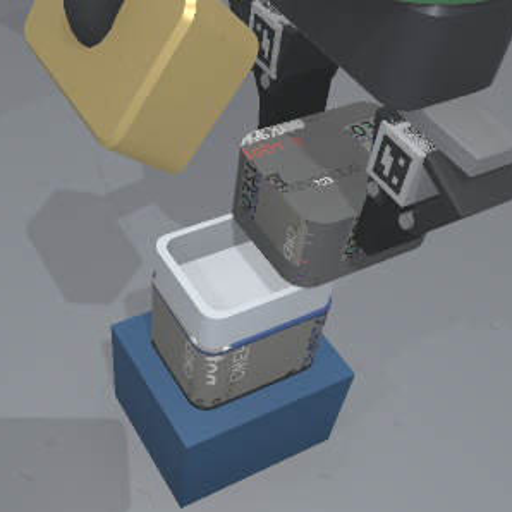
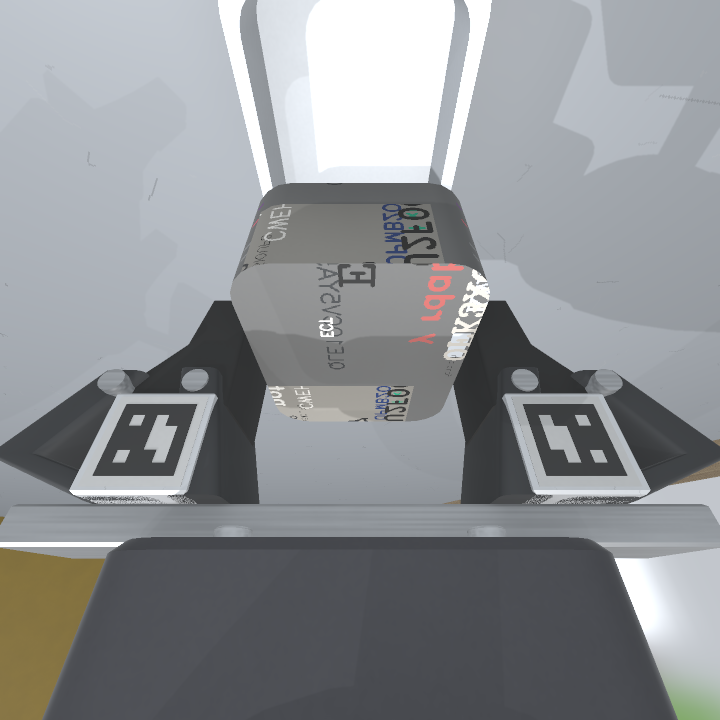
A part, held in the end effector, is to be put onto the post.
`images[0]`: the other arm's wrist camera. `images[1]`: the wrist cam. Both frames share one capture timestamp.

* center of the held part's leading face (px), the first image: (327, 223)
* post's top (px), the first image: (247, 255)
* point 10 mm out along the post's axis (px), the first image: (250, 234)
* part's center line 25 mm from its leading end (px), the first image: (343, 166)
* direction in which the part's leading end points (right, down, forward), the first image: [-0.07, 0.55, 0.83]
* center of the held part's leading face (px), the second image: (359, 288)
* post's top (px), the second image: (356, 158)
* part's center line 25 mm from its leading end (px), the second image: (359, 355)
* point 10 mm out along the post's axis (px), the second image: (355, 181)
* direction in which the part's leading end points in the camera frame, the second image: [0.00, -0.81, 0.59]
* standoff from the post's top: 0.0010 m
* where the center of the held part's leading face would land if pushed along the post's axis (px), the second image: (359, 286)
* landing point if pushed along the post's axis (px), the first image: (327, 225)

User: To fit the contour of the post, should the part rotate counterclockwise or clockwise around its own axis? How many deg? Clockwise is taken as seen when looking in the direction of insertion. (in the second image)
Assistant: 0 deg

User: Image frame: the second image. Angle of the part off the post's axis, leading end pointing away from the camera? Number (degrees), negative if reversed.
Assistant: 0

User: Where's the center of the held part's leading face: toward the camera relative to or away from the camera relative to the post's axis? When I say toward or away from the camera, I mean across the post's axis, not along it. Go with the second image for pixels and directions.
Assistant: away

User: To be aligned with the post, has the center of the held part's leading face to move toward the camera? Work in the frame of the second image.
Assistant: yes

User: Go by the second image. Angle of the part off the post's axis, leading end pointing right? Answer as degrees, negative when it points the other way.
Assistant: 0

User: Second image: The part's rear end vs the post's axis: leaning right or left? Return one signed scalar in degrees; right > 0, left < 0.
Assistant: 0

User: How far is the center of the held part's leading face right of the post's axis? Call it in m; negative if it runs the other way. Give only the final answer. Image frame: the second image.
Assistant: +0.0011
